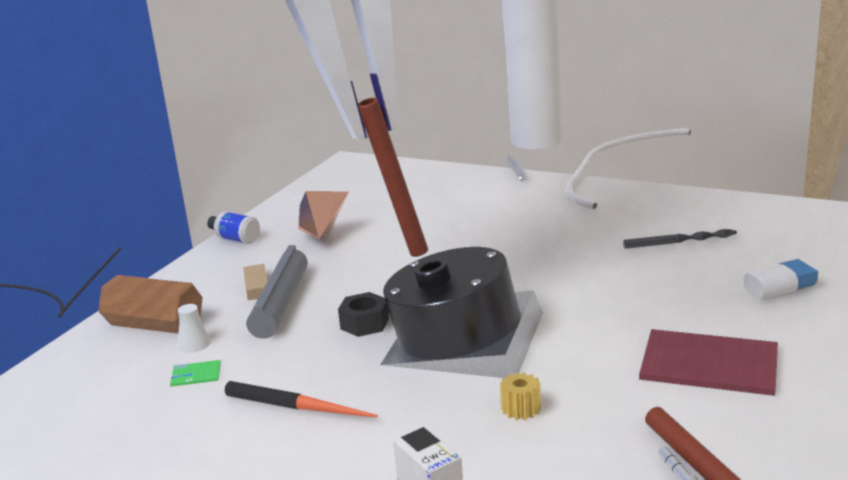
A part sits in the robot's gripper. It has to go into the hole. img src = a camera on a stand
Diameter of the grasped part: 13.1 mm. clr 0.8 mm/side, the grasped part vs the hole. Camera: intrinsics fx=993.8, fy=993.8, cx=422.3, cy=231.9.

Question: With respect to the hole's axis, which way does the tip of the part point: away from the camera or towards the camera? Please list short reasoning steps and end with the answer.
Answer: If it were straight, the part would be seen about 69° from end-on
It's seen about 61° from end-on
Its back end leans 69 - 61 = 8° towards the camera, so its tip points away from the camera
Answer: Away
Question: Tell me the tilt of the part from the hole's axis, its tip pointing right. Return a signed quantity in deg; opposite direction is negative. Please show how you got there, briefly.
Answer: Tip at [419, 251]
50 mm back along its center line: [397, 187]
If it were straight, that would be at [399, 183]
The difference has a component of 3.3 px left
At about 1.54 px/mm, that's 3.3 / 1.54 = 2.1 mm
Its back end leans asin(2.1 / 50) = 2° that way, so its tip points right
Answer: 2
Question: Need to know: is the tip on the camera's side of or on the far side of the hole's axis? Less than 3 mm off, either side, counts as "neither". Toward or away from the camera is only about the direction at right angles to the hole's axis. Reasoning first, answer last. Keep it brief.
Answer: Tip at [419, 251], hole at [430, 266]
Gap along the axis ≈ 10.7 mm
Pushed straight in, it lands at [423, 265]
Its miss has a component of 2.6 px away from the camera
Scale that way ≈ 0.56 px/mm
Offset = 2.6 / 0.56 = 4.6 mm
Answer: Far side
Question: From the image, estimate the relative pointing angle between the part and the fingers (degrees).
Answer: 14°
